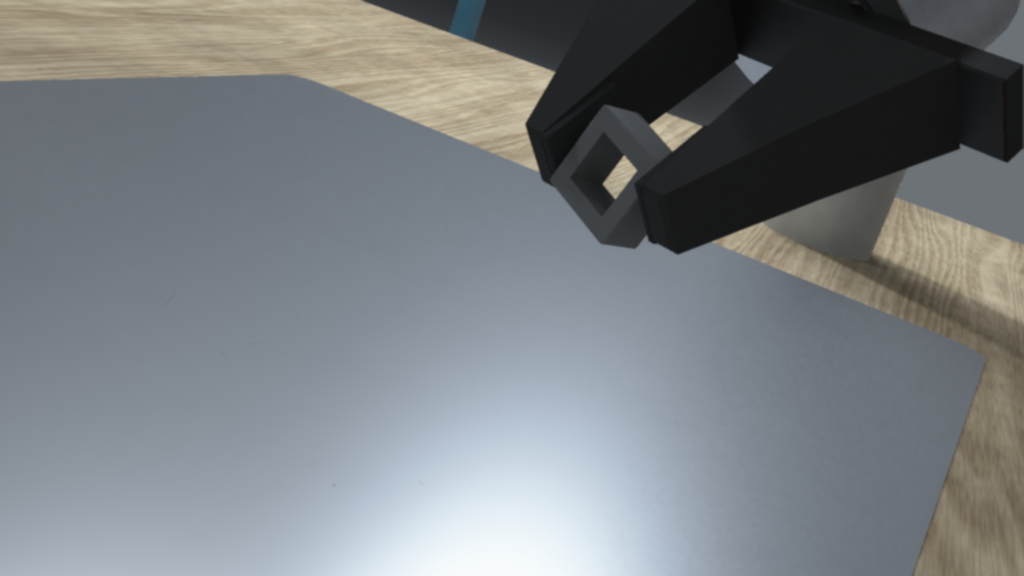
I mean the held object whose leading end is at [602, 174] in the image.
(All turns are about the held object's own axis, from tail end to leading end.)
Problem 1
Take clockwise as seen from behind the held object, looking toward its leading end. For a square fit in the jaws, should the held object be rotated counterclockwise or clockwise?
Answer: clockwise
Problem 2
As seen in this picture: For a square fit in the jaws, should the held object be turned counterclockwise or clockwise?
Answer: counterclockwise
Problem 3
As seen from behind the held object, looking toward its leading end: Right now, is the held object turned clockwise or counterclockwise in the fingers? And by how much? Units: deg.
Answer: counterclockwise, 19°
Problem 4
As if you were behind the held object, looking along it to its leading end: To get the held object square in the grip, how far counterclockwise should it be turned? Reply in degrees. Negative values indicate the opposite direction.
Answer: -19
